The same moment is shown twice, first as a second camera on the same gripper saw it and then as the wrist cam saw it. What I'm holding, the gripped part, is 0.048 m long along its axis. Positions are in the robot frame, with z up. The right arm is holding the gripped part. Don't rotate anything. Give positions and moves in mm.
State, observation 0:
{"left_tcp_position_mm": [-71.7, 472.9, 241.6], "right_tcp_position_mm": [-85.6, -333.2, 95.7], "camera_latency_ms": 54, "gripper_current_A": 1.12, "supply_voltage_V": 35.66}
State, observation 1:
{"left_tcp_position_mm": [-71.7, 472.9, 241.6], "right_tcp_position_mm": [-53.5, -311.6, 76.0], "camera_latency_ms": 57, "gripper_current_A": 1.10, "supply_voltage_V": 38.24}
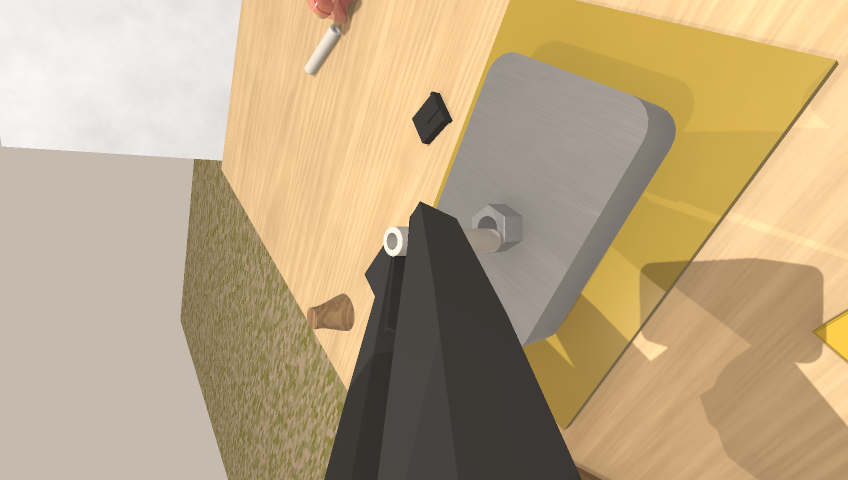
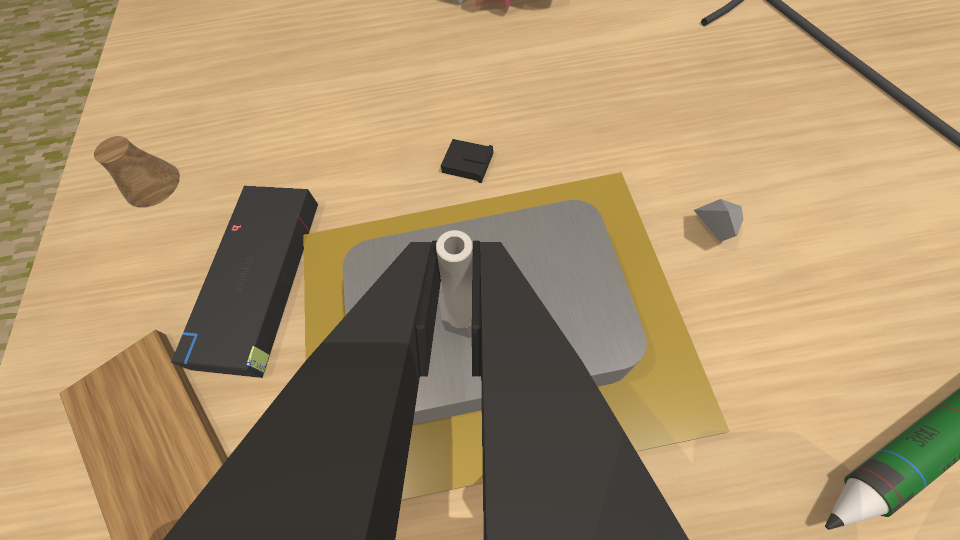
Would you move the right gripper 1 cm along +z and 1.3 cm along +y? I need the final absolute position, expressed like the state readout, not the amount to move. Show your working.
Now at [-53.5, -311.6, 76.0]
Move by [0.0, 13.0, 10.0]
x: -53.5 + 0.0 = -53.5
y: -311.6 + 13.0 = -298.6
z: 76.0 + 10.0 = 86.0
Answer: [-53.5, -298.6, 86.0]
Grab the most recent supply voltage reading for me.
38.24 V
